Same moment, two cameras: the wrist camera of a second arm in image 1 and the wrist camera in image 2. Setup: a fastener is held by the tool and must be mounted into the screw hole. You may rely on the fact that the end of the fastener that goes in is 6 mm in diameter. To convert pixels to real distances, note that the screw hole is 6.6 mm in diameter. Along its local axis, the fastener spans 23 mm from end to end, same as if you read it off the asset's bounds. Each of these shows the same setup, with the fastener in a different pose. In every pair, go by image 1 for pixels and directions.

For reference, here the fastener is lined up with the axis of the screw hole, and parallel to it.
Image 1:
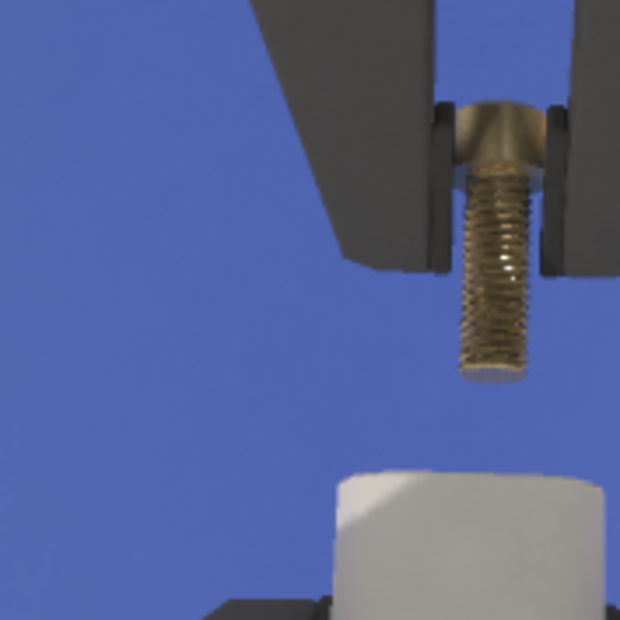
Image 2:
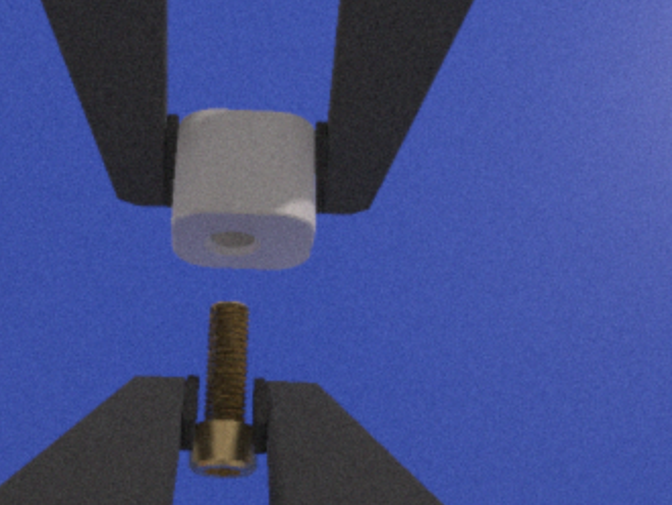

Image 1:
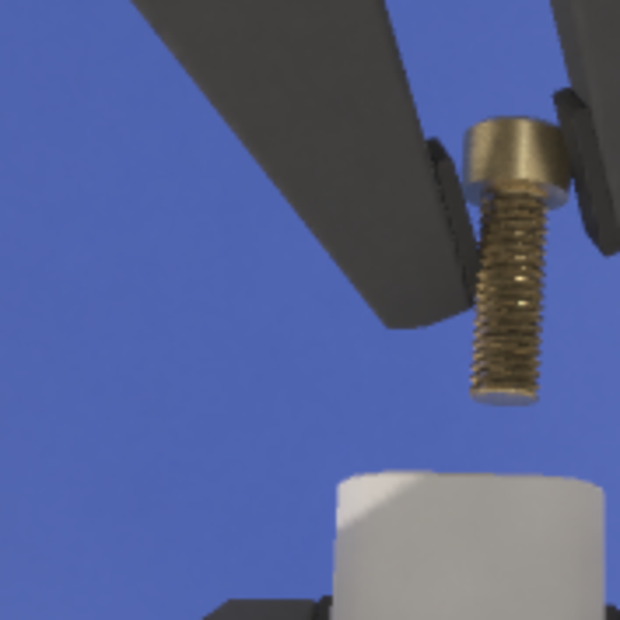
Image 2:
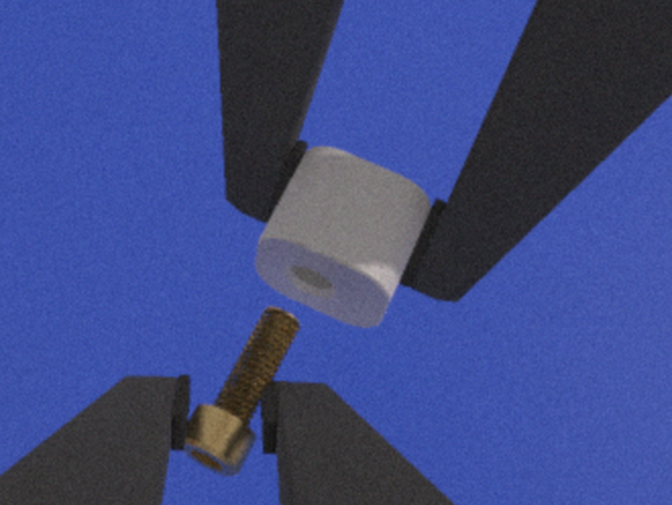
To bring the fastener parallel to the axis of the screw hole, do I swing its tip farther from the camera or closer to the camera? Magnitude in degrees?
2 deg closer

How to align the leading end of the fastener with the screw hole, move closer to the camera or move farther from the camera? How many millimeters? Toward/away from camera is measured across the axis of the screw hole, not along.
2.0 mm farther

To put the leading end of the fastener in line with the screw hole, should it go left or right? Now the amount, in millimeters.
1.0 mm left

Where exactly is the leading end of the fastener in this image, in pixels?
(504, 399)

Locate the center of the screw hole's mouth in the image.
(489, 497)

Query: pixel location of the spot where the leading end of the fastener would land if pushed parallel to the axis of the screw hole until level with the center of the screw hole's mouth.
(501, 493)

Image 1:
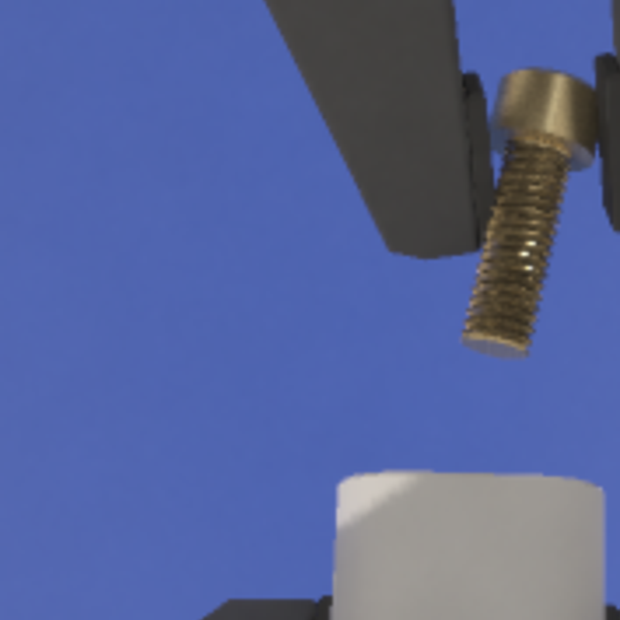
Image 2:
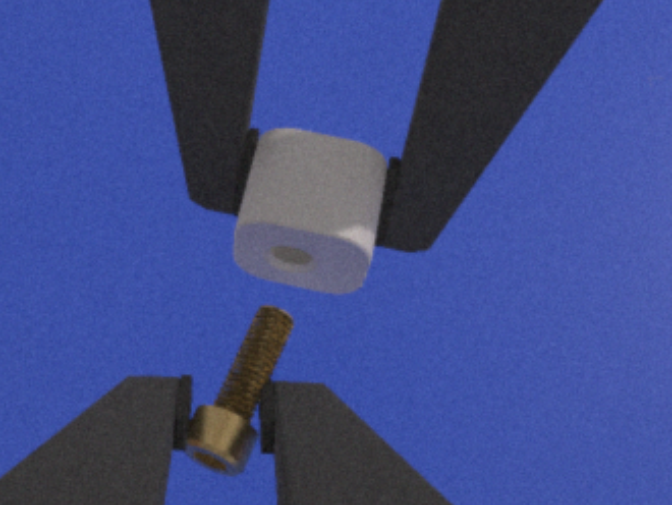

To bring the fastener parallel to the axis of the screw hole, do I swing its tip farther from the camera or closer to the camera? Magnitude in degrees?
2 deg closer

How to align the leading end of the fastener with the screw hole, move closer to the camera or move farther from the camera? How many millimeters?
4.1 mm farther

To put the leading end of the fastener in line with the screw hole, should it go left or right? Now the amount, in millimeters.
0.0 mm

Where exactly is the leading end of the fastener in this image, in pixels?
(494, 349)

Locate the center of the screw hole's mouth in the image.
(489, 497)

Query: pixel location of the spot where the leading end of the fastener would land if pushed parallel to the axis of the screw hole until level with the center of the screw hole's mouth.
(490, 488)
